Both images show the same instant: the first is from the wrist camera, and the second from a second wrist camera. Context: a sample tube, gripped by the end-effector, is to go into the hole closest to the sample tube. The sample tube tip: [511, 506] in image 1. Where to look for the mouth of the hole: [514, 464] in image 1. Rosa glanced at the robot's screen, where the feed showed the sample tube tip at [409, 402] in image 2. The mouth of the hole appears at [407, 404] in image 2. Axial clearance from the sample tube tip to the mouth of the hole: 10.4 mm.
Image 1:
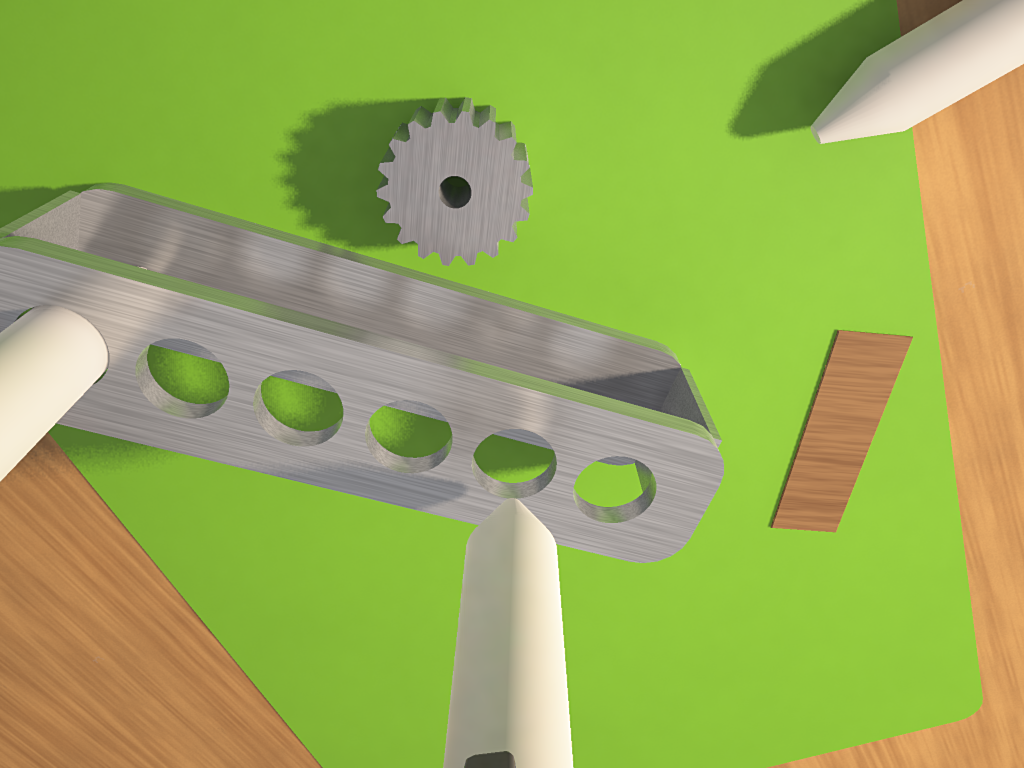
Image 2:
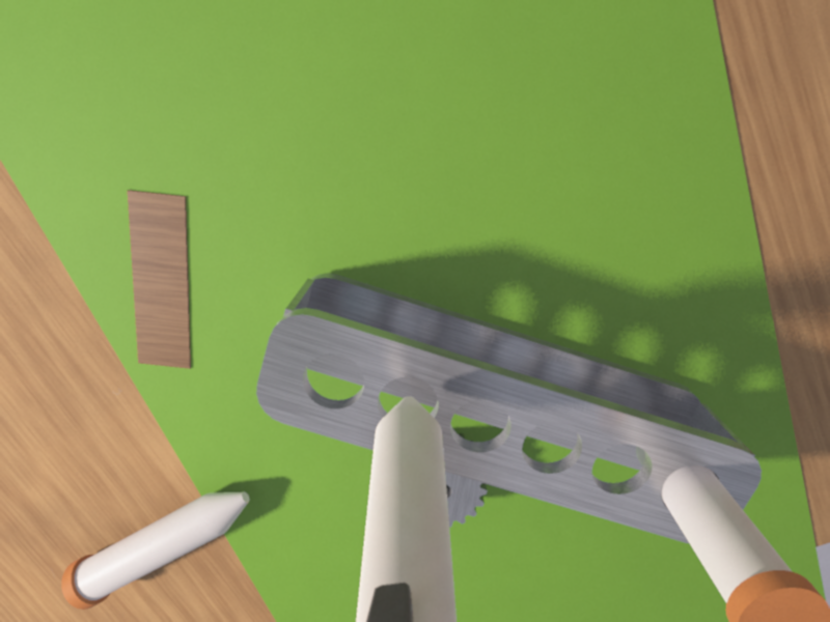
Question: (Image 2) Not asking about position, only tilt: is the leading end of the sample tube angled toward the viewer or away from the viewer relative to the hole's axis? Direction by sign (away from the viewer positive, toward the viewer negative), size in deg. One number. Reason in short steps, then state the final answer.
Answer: Leading end at [409, 402]
50 mm back along its center line: [407, 500]
If it were straight, that would be at [403, 488]
The difference has a component of 12.5 px away from the viewer
At about 2.95 px/mm, that's 12.5 / 2.95 = 4.2 mm
Its rear end leans asin(4.2 / 50) = 5° that way, so its leading end points toward the viewer
So: -5
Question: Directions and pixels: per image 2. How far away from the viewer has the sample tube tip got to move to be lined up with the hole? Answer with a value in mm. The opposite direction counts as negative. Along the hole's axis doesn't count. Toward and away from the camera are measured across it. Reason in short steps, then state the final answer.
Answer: Image 2: leading end at [409, 402], hole at [407, 404]
Image 1: leading end at [511, 506], hole at [514, 464]
Let g be the gap along the axis, d the offset away from image 2's camera, and s the offset to the right in image 2
s ≈ 0.4 mm
In image 2 it looks -0.6 mm out along the axis: 0.48 g + 0.88 d = -0.6
In image 1 it looks 11.2 mm out along the axis: 0.58 g - 0.81 d - 0.07 s = 11.2
Solving: g = 10.4 mm, d = -6.4 mm
So: 6.4
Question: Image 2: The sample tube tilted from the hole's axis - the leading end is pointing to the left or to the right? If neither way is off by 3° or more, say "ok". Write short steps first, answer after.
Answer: Leading end at [409, 402]
50 mm back along its center line: [407, 500]
If it were straight, that would be at [403, 488]
The difference has a component of 5.0 px to the right
At about 3.53 px/mm, that's 5.0 / 3.53 = 1.4 mm
Its rear end leans asin(1.4 / 50) = 2° that way, so its leading end points to the left
So: ok
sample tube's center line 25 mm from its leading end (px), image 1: [511, 565]
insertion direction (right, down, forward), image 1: [-0.02, -0.49, 0.87]
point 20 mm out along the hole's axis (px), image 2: [406, 431]
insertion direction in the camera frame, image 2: [0.03, -0.33, 0.94]
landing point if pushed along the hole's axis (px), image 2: [409, 389]
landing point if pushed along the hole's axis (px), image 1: [511, 483]
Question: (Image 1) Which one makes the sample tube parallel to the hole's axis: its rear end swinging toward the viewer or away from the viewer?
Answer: away
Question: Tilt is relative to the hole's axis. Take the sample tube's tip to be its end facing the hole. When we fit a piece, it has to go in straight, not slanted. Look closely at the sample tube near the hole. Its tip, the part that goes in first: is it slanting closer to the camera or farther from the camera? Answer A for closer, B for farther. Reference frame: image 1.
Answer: B
